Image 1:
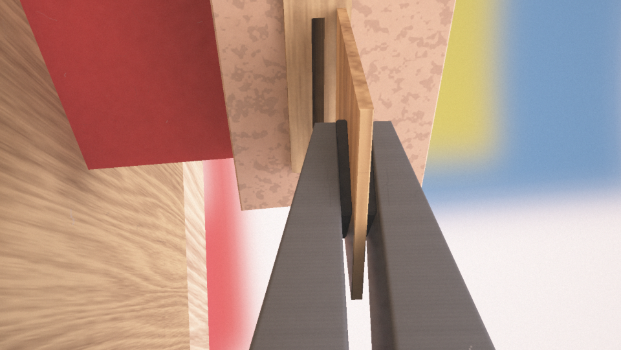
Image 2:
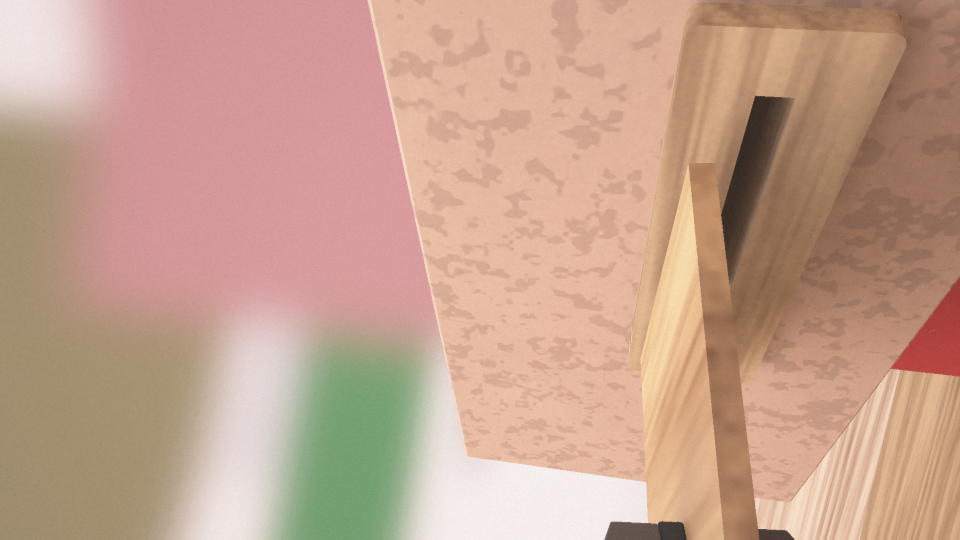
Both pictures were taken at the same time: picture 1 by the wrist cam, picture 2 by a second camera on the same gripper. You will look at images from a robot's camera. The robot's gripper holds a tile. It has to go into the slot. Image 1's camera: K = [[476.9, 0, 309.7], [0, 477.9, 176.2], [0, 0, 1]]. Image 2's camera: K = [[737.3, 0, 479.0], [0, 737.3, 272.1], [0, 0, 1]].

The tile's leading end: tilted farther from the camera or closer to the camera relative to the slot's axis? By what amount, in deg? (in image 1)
farther, 7°
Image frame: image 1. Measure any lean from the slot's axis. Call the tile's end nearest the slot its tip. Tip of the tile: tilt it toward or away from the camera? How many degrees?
Toward, 7°
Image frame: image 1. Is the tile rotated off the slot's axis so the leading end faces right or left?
right
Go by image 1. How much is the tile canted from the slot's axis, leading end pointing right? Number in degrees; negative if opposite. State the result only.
4
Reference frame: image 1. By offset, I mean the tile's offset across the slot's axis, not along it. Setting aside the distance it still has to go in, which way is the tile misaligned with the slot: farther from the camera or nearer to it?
Nearer
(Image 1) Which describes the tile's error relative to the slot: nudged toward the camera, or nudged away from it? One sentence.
It's nudged toward the camera.
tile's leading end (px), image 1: (340, 86)
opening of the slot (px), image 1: (318, 93)
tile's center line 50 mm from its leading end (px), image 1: (358, 202)
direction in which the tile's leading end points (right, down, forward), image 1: [-0.01, -0.56, 0.83]
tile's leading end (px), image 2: (669, 280)
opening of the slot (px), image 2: (726, 251)
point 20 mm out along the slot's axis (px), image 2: (730, 425)
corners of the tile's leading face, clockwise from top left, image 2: (688, 161), (714, 161), (657, 357), (640, 357)
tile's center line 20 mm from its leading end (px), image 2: (682, 464)
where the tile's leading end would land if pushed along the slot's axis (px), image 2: (670, 263)
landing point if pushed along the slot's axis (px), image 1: (338, 82)
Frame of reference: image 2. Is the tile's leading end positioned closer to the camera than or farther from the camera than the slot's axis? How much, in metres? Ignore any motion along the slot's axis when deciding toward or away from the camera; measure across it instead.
farther, 0.002 m
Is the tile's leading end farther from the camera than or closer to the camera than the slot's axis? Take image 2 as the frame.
farther
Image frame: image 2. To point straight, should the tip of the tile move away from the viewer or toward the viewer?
away
